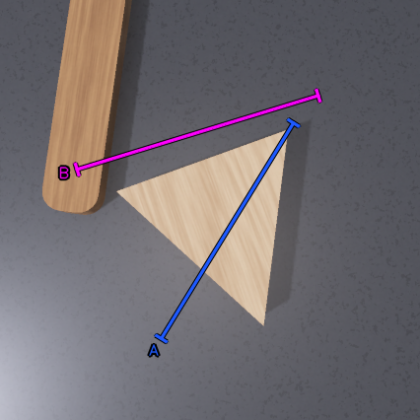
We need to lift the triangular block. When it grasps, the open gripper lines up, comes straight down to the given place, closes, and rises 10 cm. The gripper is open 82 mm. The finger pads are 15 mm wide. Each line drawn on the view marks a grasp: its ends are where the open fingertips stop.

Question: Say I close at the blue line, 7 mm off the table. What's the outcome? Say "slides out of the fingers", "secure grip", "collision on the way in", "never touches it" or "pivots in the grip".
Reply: secure grip
